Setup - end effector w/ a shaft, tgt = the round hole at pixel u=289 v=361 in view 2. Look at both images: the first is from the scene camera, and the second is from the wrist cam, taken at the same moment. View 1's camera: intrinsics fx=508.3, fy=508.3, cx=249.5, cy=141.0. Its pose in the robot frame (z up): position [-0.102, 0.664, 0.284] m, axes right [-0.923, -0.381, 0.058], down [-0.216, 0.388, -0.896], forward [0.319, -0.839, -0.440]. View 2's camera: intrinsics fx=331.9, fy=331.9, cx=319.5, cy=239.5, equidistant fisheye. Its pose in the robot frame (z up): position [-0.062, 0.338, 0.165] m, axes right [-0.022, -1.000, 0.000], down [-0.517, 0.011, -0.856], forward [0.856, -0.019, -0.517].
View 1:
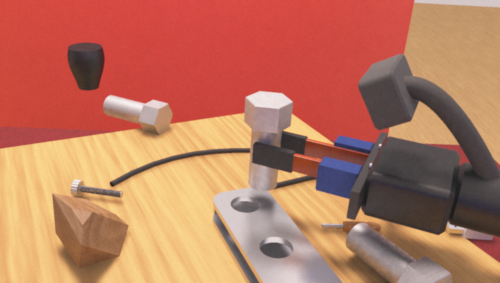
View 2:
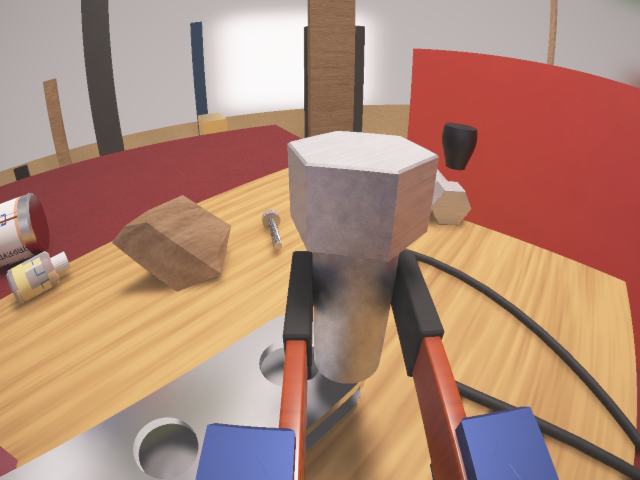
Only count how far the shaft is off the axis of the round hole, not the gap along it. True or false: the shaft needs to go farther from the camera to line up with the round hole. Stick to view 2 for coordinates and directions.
True
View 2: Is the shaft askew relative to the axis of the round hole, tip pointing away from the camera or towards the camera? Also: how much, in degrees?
0°
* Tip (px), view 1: (262, 183)
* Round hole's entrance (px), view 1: (245, 204)
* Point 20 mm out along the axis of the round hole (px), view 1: (246, 182)
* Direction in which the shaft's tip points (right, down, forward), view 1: [-0.06, 0.90, 0.44]
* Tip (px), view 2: (347, 356)
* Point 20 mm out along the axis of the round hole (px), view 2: (286, 326)
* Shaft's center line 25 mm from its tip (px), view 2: (351, 305)
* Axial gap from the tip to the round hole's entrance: 9.4 mm
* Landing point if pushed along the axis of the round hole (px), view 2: (345, 372)
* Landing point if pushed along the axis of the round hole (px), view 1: (261, 193)
